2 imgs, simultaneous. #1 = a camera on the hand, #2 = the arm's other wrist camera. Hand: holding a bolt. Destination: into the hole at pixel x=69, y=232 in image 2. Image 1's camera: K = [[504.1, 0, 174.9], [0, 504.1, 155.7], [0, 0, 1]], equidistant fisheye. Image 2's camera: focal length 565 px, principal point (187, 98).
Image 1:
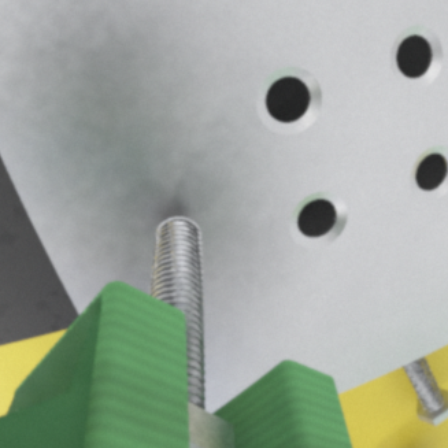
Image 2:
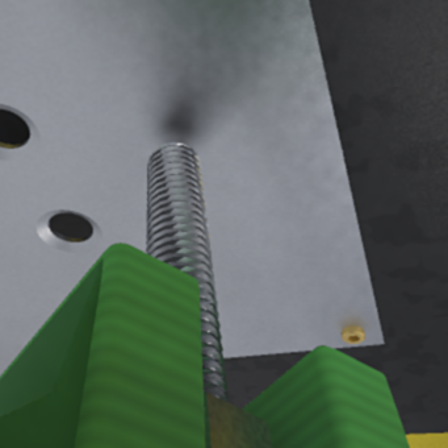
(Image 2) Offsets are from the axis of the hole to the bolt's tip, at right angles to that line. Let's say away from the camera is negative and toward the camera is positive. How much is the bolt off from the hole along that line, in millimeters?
+26 mm
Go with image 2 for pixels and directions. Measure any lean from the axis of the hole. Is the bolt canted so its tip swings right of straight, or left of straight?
Left
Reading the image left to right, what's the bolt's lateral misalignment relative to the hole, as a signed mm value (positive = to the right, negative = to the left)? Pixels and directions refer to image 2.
+14 mm
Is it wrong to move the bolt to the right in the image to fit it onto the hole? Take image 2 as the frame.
Yes
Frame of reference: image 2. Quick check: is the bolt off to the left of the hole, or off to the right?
It's off to the right.
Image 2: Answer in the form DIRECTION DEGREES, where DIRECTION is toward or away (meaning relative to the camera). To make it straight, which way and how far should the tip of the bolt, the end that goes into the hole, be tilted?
toward 8.9
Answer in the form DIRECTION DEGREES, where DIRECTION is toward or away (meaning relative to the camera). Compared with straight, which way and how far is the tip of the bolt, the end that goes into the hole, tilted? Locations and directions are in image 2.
away 8.9
